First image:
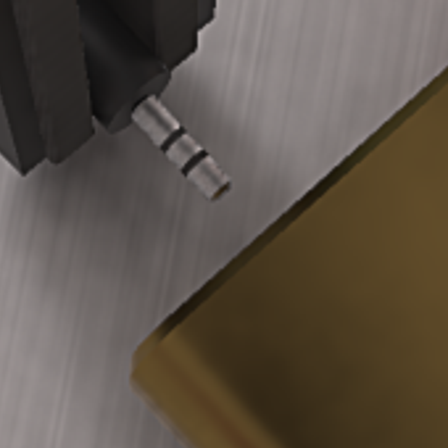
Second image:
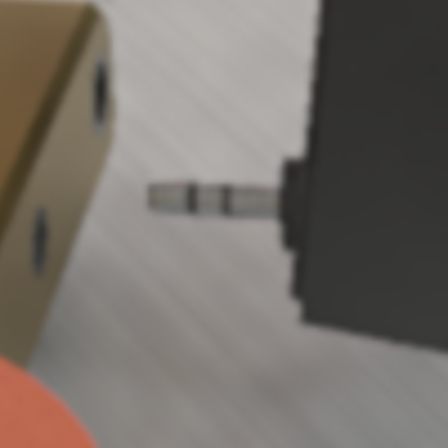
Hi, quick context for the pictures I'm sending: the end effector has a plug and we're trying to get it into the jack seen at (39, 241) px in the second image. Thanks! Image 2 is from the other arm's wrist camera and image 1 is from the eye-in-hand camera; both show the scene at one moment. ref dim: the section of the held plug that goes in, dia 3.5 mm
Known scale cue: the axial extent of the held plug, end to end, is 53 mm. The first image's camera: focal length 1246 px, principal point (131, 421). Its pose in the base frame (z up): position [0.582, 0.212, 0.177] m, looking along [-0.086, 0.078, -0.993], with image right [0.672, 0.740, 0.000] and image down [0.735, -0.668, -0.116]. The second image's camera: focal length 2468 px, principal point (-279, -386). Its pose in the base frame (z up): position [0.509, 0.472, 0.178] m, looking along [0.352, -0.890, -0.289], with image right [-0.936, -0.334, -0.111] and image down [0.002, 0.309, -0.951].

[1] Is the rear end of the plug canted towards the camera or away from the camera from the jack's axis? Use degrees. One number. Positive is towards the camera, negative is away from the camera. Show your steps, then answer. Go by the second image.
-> If it were straight, the plug would be seen about 79° from end-on
It's seen about 78° from end-on
Its rear end leans 79 - 78 = 1° towards the camera, so its tip points away from the camera
=> 1

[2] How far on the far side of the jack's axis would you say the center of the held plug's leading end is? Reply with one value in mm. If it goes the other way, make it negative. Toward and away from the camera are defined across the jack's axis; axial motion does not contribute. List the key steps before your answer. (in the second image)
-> The second image: tip at (149, 196), jack at (39, 241)
The first image: tip at (223, 194), jack at (385, 135)
Let g be the gap along the axis, d the offset away from the second image's camera, and s the offset downward in the second image
s ≈ -5.4 mm
In the second image it looks 11.0 mm out along the axis: 0.97 g + 0.22 d = 11.0
In the first image it looks -16.8 mm across the axis (right is positive): -0.98 d + 0.18 s = -16.8
Solving: g = 7.7 mm, d = 16.2 mm
=> 16.2

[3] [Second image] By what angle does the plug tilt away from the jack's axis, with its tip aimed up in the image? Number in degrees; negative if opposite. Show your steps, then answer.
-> Tip at (149, 196)
10 mm back along its center line: (246, 201)
If it were straight, that would be at (246, 204)
The difference has a component of 2.4 px up in the image
At about 9.97 px/mm, that's 2.4 / 9.97 = 0.2 mm
Its rear end leans asin(0.2 / 10) = 1° that way, so its tip points down in the image
=> -1
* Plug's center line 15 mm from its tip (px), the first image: (133, 96)
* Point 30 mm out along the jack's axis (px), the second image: (350, 269)
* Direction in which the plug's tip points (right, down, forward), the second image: [-0.93, 0.03, 0.36]
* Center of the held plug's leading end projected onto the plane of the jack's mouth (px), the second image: (77, 190)
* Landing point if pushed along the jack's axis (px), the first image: (270, 243)
